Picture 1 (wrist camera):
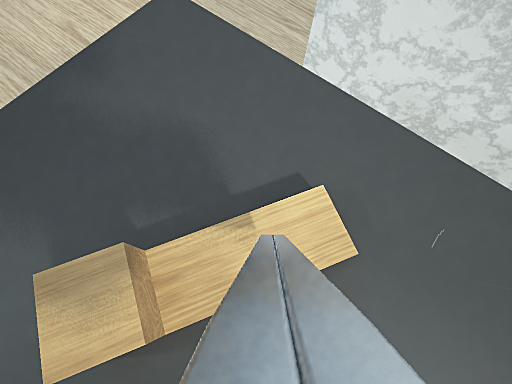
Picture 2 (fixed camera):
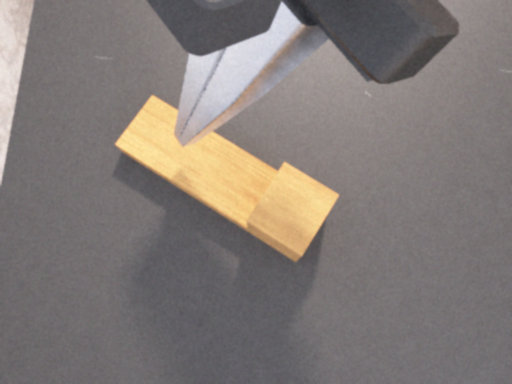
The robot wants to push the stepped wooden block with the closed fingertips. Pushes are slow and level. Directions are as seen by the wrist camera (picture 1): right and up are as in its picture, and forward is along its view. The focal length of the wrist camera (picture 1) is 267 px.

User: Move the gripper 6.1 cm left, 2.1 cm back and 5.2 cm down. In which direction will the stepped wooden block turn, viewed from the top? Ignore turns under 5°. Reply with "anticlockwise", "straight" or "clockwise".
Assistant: straight

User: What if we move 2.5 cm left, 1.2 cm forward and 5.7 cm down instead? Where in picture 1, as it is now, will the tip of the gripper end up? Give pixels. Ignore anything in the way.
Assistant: (225, 343)
